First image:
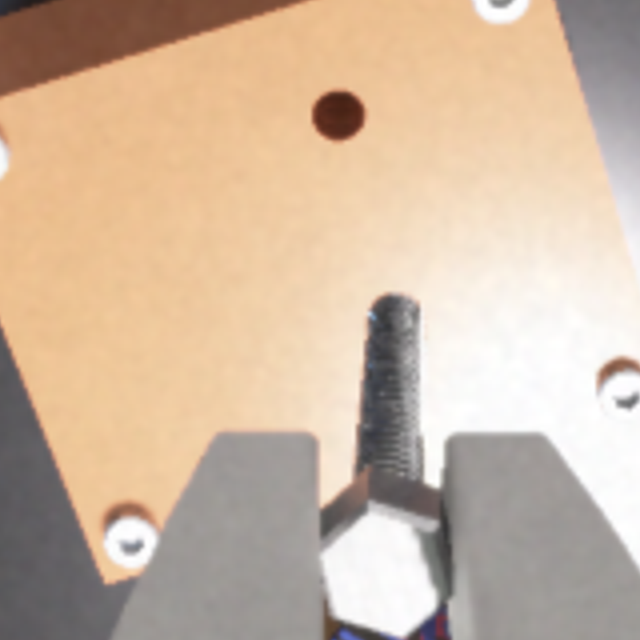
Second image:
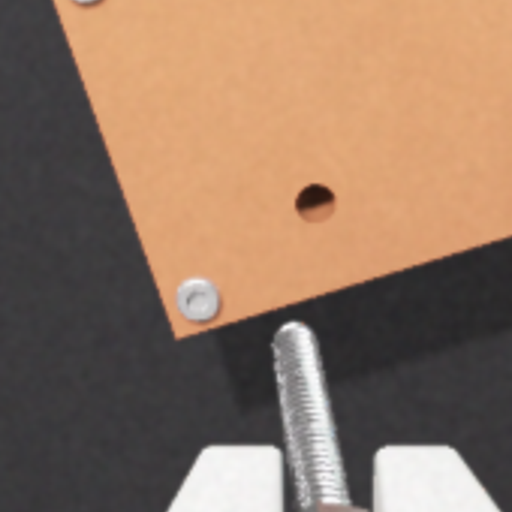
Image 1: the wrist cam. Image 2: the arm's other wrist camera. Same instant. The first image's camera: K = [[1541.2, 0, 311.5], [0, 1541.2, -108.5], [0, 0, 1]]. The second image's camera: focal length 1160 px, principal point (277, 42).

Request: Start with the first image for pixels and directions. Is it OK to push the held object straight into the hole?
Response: Not yet. Swing the held object's rear end 4° right and 5° farther from the camera, pivoting on its tip. Shift the held object 3.9 mm left. Then slide it straight in.
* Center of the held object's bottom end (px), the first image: (395, 318)
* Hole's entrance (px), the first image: (338, 115)
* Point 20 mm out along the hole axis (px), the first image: (342, 184)
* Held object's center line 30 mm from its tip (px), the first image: (388, 503)
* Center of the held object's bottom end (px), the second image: (294, 341)
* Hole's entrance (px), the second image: (315, 203)
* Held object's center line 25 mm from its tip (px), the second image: (318, 481)
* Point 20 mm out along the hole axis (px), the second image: (320, 249)
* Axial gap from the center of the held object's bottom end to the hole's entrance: 49.0 mm
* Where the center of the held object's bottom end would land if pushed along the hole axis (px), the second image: (290, 205)
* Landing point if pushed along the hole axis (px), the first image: (372, 113)
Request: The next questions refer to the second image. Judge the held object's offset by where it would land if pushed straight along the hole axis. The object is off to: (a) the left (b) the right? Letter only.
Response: a
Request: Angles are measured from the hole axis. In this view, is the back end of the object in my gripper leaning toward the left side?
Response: No
